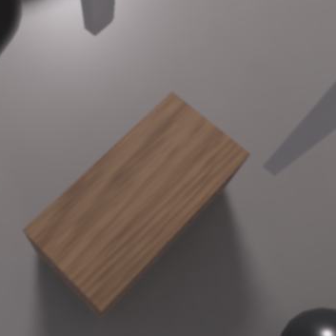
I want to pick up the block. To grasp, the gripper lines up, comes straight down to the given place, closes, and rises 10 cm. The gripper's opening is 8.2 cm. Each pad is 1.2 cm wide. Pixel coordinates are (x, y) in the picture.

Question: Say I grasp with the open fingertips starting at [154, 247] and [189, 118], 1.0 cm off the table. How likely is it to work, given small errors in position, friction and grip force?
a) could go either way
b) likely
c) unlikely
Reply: c
